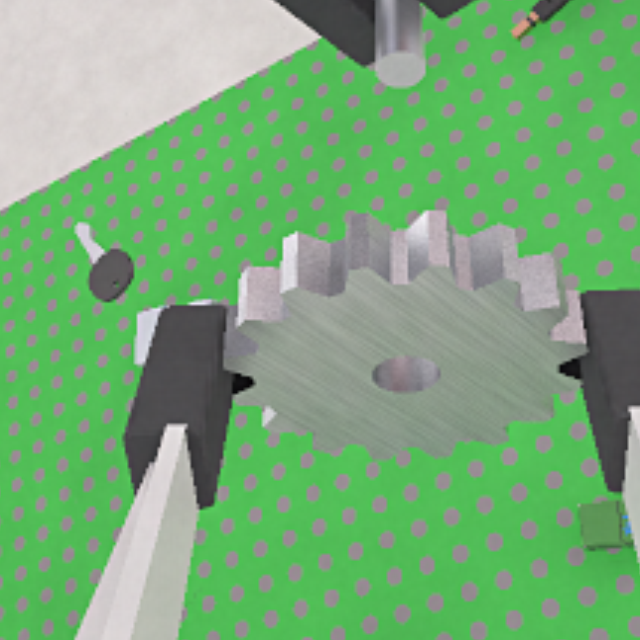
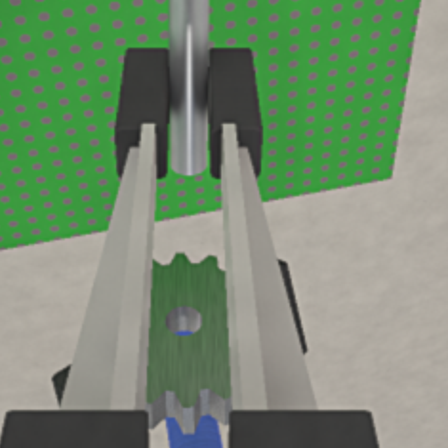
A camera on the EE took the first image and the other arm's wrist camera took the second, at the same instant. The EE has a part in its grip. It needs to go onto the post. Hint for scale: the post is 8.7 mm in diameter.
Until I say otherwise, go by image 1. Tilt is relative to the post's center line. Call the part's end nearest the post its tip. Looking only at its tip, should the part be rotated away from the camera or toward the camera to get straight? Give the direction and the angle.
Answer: Toward the camera, 2.0°
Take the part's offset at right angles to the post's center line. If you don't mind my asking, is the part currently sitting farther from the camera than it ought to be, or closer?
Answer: farther
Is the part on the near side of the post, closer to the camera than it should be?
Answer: No
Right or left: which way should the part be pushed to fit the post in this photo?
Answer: It should be pushed to the right.
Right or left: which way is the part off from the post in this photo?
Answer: It's off to the left.
